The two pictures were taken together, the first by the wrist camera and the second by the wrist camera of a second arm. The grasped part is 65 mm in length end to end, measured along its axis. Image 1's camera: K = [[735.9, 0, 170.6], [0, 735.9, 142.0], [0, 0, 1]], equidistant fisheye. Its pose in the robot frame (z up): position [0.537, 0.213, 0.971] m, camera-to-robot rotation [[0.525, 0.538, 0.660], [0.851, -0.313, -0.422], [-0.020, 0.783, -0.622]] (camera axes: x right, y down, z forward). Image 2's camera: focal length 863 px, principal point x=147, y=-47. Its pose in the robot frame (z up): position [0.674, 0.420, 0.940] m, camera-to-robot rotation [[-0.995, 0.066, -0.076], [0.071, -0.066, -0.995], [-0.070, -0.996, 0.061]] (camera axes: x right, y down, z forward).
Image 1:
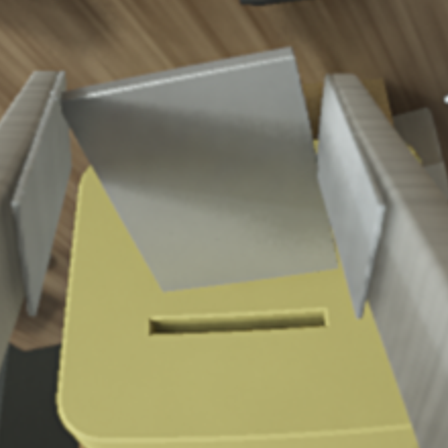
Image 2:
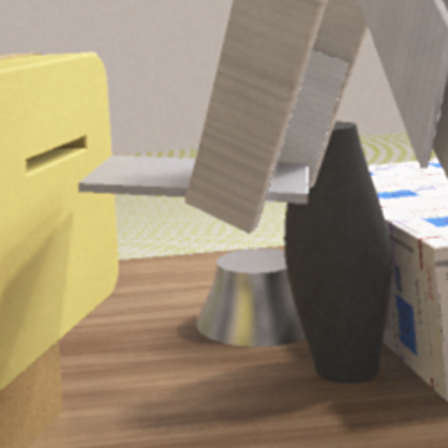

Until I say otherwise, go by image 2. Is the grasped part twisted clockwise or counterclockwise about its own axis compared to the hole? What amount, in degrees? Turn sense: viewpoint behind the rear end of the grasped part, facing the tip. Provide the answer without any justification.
0 degrees
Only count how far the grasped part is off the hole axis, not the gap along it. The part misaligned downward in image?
Yes
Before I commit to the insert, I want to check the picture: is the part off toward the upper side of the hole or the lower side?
It's off toward the lower side in the picture.
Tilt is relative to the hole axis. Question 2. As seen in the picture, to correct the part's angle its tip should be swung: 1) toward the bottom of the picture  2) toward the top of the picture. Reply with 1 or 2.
1
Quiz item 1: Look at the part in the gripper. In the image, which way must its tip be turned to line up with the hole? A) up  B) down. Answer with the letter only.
B
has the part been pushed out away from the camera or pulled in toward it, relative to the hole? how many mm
pulled in toward the camera, 2.5 mm
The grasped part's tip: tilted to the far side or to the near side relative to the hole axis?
Near side
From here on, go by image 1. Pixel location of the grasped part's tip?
x=249, y=276
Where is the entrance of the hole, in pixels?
x=238, y=322
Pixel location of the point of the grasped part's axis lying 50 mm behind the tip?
x=193, y=132
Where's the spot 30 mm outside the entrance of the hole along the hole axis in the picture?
x=230, y=263
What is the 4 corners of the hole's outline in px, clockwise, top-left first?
x=151, y=318, x=324, y=309, x=326, y=324, x=151, y=333
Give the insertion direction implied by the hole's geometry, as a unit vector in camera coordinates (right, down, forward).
[0.13, 0.62, 0.77]
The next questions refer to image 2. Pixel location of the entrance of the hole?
x=58, y=154
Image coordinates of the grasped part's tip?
x=95, y=172
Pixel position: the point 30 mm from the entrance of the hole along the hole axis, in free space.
x=146, y=153
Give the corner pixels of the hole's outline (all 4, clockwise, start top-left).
x=26, y=160, x=85, y=136, x=86, y=148, x=27, y=174
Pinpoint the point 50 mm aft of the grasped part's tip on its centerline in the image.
x=258, y=179
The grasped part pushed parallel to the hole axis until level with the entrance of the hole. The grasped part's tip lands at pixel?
x=54, y=172
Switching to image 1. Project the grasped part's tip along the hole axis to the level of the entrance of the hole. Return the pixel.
x=251, y=302
